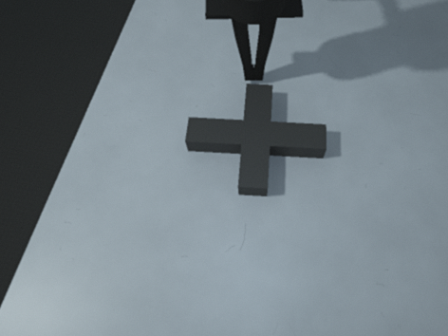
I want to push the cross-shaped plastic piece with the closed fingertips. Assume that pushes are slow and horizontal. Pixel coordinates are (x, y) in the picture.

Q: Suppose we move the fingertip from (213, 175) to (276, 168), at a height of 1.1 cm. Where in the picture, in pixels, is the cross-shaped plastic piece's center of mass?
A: (256, 137)

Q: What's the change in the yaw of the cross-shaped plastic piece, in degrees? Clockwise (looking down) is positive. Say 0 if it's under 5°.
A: -35
